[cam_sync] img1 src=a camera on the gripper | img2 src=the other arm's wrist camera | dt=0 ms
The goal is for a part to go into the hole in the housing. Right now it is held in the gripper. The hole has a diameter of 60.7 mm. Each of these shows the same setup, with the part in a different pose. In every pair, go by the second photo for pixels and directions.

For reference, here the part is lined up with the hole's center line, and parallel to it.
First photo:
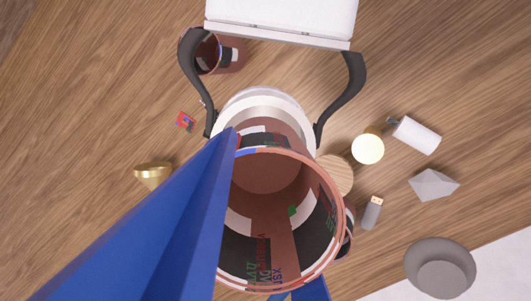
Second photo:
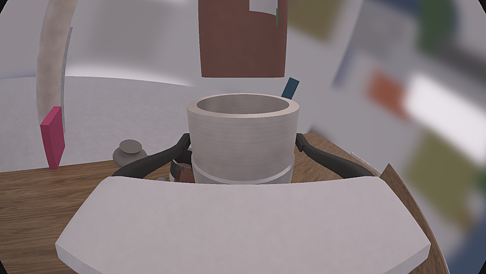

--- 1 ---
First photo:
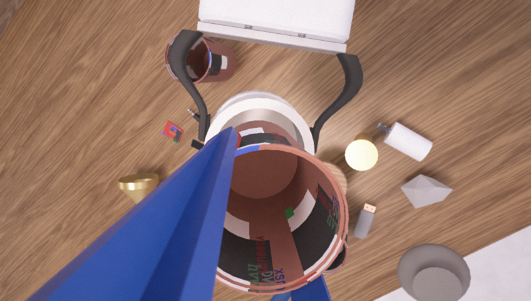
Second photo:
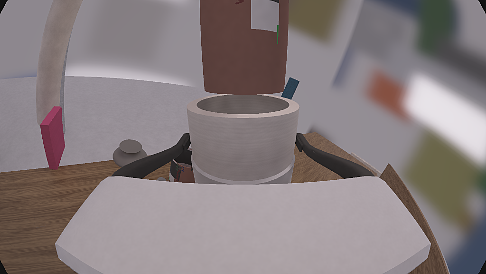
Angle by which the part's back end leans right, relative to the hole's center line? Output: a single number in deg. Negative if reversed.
0
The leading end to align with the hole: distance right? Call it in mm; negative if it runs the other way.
-0.9
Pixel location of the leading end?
(244, 88)
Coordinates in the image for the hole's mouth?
(242, 101)
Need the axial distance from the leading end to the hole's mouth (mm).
8.5 mm

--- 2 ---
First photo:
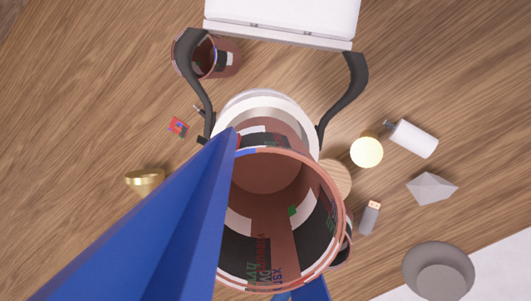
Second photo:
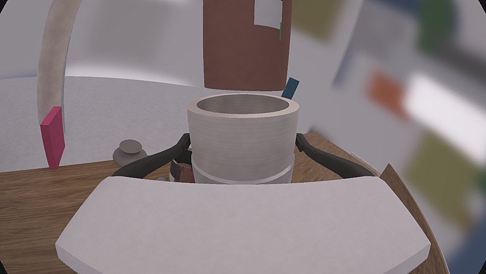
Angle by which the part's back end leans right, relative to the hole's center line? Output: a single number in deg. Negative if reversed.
2
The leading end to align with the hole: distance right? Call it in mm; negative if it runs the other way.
-1.3
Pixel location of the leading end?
(245, 86)
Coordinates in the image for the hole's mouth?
(242, 101)
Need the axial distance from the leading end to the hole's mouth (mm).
10.0 mm

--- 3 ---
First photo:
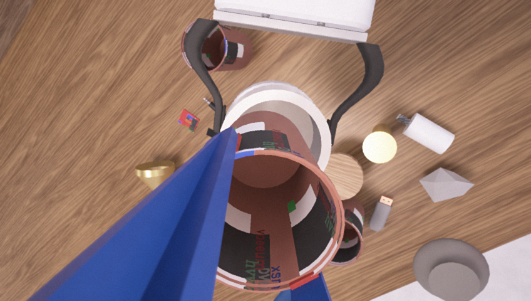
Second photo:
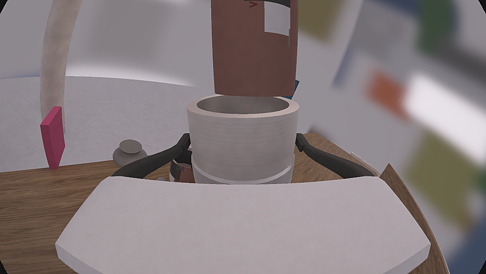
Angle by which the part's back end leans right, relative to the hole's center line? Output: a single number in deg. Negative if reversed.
0
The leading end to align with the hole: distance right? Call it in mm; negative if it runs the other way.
-7.5
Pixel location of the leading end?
(254, 91)
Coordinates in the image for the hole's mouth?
(242, 101)
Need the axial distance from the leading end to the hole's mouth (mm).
6.2 mm
